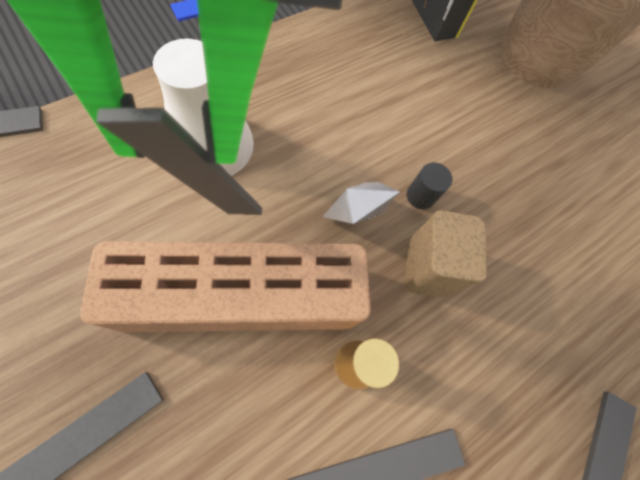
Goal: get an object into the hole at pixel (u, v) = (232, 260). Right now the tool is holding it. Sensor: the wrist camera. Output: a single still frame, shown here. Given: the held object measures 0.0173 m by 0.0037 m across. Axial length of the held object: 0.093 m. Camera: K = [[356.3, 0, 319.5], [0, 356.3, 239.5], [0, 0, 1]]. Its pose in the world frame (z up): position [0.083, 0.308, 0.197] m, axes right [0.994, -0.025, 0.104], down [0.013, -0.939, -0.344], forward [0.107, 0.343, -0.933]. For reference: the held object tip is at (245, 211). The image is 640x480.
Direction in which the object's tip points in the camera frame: [0.11, 0.18, 0.98]
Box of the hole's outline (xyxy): [213, 256, 251, 265]
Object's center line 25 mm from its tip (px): (227, 196)
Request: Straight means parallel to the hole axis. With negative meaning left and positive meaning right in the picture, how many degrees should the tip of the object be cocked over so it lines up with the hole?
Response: -15°
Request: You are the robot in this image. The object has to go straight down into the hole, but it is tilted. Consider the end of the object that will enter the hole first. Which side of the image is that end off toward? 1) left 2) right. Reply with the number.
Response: 2
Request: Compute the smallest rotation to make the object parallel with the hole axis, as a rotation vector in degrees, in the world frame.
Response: [-10, 12, 0]
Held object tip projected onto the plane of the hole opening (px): (246, 216)
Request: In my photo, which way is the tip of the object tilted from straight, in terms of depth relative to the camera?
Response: Away from the camera
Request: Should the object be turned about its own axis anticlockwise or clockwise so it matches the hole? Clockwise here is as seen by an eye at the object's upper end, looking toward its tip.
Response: Anticlockwise
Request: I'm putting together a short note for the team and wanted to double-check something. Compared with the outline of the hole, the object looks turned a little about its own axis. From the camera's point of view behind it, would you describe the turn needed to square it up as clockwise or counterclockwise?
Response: Counterclockwise
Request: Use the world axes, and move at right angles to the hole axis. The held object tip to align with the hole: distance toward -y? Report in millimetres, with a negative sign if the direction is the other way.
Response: 24
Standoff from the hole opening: 7 mm
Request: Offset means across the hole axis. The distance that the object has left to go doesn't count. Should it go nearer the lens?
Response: Yes
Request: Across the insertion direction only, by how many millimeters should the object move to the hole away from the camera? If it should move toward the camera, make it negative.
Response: -21 mm
